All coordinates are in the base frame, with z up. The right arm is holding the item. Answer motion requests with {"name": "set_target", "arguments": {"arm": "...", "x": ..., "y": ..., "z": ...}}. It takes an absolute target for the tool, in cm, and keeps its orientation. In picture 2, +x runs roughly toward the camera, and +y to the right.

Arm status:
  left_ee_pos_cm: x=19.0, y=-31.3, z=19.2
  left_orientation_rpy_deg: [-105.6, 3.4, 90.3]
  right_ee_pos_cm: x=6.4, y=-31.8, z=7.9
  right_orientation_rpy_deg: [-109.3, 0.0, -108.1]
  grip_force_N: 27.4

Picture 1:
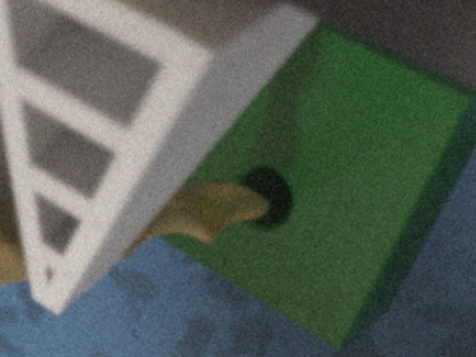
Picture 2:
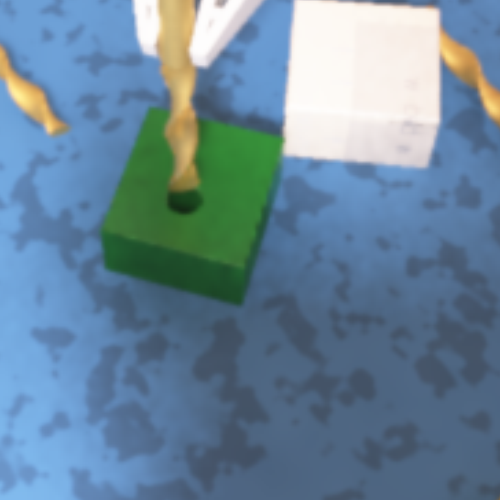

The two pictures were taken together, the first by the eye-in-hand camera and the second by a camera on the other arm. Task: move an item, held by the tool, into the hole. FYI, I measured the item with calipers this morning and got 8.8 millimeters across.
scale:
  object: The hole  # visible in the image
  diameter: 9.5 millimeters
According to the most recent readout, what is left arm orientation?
[-105.6, 3.4, 90.3]
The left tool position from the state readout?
x=19.0, y=-31.3, z=19.2
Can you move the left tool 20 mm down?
{"name": "set_target", "arguments": {"arm": "left", "x": 19.0, "y": -31.3, "z": 17.2}}
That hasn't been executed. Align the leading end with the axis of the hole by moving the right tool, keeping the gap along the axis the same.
{"name": "set_target", "arguments": {"arm": "right", "x": 6.4, "y": -31.8, "z": 7.9}}
